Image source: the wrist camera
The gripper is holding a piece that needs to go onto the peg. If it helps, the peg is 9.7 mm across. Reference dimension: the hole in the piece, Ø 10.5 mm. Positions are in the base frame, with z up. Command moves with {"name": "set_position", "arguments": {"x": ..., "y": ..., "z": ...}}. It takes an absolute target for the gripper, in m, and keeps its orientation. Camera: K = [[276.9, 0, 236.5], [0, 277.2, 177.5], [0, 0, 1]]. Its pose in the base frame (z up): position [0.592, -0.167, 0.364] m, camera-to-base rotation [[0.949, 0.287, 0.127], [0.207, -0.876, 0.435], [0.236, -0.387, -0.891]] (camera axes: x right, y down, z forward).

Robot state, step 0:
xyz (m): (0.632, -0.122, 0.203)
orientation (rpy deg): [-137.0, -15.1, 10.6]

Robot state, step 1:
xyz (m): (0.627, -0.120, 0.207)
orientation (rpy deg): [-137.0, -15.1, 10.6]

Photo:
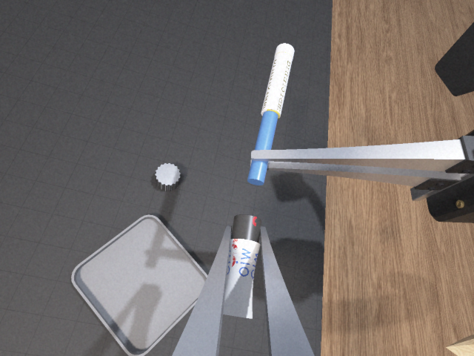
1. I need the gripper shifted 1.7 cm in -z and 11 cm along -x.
{"name": "set_position", "arguments": {"x": 0.517, "y": -0.120, "z": 0.190}}
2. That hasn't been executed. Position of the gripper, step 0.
(0.632, -0.122, 0.203)
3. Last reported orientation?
[-137.0, -15.1, 10.6]
